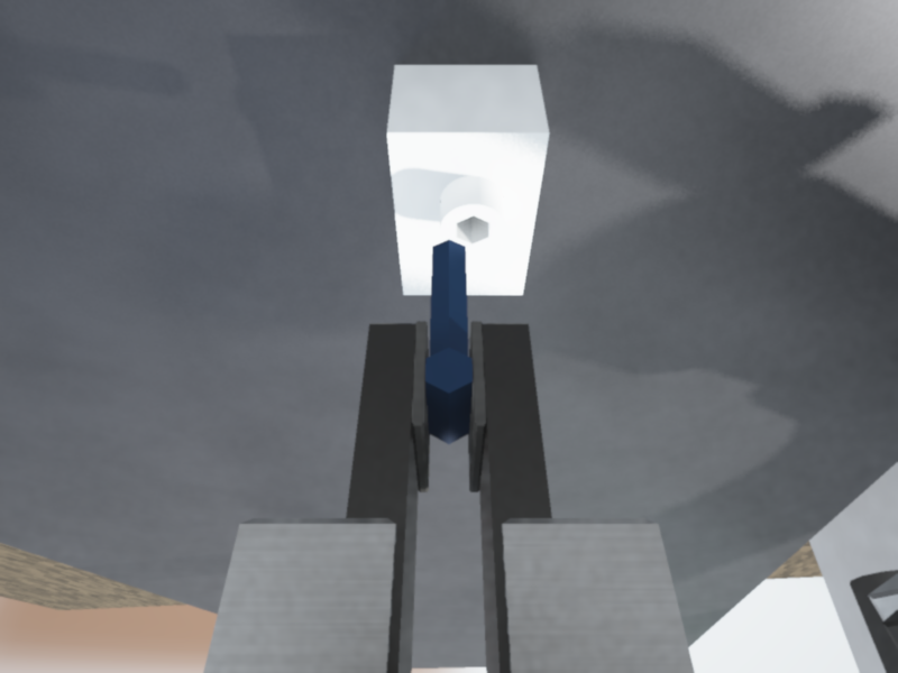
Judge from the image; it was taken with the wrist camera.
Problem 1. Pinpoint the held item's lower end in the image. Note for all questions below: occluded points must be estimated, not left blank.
(449, 251)
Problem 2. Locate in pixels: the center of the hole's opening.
(472, 230)
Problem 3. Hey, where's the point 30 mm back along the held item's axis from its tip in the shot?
(449, 392)
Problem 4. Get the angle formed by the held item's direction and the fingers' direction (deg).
3 degrees
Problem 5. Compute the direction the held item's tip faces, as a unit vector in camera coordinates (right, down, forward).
[0.00, -0.81, 0.59]
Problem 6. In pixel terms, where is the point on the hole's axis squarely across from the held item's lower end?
(474, 262)
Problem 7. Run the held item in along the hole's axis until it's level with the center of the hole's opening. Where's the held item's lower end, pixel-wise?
(449, 219)
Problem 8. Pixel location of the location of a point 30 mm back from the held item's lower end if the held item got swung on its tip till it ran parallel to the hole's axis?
(449, 391)
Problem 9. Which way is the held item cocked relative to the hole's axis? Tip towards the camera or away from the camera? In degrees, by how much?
0 degrees
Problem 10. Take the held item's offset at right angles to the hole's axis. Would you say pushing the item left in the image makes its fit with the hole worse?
Yes
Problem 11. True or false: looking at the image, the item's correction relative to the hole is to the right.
True
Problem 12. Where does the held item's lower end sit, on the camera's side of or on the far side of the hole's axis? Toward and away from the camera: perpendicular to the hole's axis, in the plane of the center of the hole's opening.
Camera's side
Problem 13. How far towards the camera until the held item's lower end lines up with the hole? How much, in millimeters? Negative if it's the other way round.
-3.1
